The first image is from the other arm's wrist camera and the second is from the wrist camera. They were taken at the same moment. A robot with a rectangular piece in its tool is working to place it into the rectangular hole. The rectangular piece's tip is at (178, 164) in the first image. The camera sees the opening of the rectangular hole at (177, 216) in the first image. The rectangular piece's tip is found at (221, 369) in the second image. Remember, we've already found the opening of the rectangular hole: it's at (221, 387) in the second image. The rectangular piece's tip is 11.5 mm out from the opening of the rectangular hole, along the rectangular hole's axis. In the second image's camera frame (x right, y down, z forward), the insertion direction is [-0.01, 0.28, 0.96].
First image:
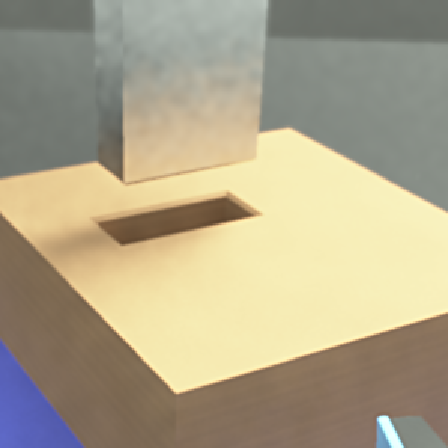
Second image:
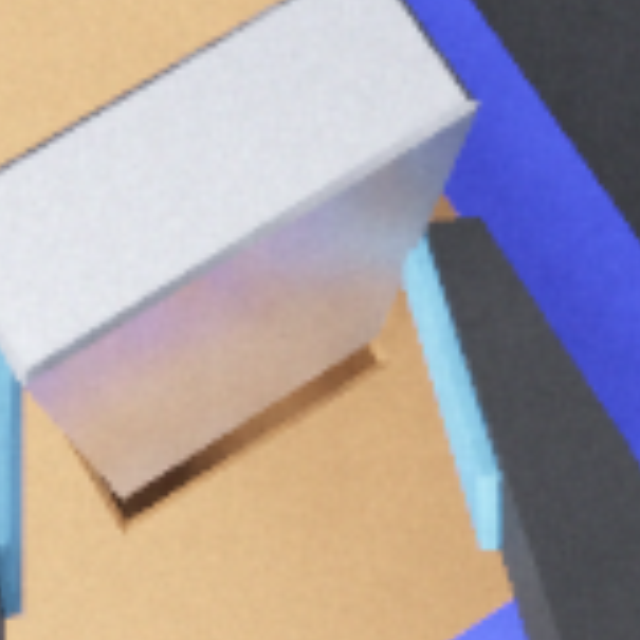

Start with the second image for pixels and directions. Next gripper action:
It's lined up and straight, so push it straight in.

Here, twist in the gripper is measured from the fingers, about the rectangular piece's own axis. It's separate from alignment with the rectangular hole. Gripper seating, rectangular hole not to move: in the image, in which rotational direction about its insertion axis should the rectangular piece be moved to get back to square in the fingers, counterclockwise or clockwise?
Clockwise

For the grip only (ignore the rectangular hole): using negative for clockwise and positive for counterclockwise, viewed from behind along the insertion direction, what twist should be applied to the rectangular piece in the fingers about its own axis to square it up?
-24°

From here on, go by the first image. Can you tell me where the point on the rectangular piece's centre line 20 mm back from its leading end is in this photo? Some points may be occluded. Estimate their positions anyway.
(180, 63)

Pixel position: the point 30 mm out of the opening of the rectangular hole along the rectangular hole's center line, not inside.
(181, 71)

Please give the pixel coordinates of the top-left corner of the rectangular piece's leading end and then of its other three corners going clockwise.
(102, 167), (225, 145), (252, 161), (125, 184)

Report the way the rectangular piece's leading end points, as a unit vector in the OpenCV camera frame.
[-0.03, 0.83, 0.55]

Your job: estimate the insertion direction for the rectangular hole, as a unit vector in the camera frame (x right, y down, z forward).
[-0.03, 0.83, 0.55]

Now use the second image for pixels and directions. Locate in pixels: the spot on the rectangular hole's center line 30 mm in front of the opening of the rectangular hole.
(217, 343)

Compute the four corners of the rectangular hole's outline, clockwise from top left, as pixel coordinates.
(62, 415), (313, 259), (379, 360), (125, 522)

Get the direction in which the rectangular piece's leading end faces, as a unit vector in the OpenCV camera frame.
[-0.01, 0.28, 0.96]

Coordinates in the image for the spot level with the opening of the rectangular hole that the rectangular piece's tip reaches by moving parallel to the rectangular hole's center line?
(222, 384)

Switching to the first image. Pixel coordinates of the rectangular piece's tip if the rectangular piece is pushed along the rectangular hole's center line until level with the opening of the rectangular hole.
(176, 217)
